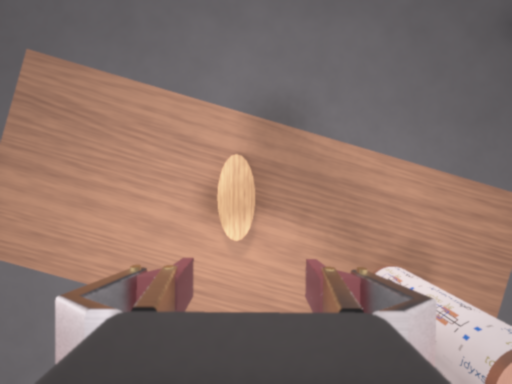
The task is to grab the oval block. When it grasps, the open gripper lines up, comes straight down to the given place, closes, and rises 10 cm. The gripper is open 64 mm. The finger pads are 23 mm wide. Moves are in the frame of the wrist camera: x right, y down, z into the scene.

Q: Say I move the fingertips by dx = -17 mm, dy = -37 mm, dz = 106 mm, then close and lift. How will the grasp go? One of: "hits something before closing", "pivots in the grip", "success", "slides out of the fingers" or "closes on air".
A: success

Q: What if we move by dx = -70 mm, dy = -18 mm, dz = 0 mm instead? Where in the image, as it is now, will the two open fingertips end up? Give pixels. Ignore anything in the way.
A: (70, 245) and (183, 246)

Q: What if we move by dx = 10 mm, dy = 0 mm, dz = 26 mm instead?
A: (218, 263) and (311, 264)

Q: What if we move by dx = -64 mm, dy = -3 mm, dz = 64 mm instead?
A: (138, 245) and (214, 246)

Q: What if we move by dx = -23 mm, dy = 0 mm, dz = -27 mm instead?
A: (127, 298) and (268, 300)
